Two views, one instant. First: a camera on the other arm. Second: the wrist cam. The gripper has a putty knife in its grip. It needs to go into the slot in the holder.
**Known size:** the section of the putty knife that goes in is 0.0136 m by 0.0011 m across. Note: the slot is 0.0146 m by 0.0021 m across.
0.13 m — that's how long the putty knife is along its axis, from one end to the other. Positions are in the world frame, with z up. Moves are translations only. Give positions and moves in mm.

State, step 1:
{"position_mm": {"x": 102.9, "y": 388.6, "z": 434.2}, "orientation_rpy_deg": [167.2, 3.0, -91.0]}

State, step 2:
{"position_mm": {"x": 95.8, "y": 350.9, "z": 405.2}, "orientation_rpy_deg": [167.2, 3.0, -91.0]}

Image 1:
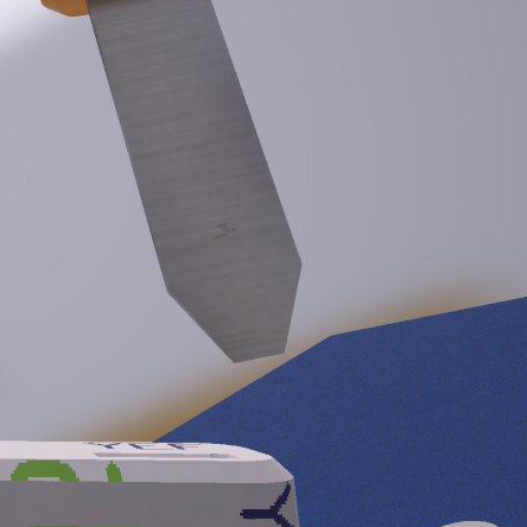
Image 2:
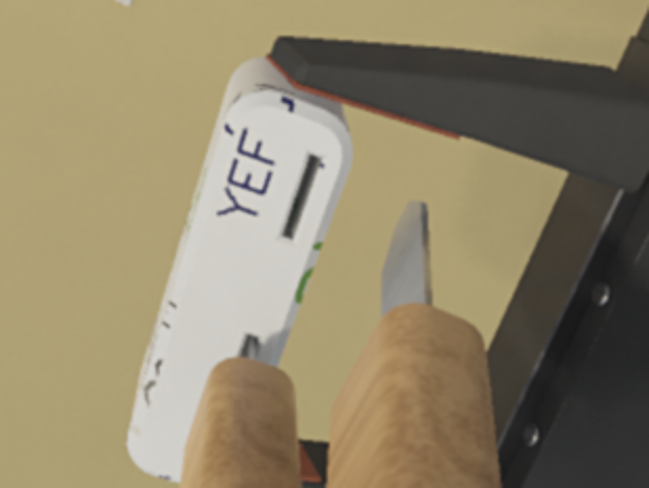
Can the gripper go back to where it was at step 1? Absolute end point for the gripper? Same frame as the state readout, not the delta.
{"x": 102.9, "y": 388.6, "z": 434.2}

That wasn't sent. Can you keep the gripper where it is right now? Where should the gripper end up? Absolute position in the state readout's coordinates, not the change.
{"x": 95.8, "y": 350.9, "z": 405.2}
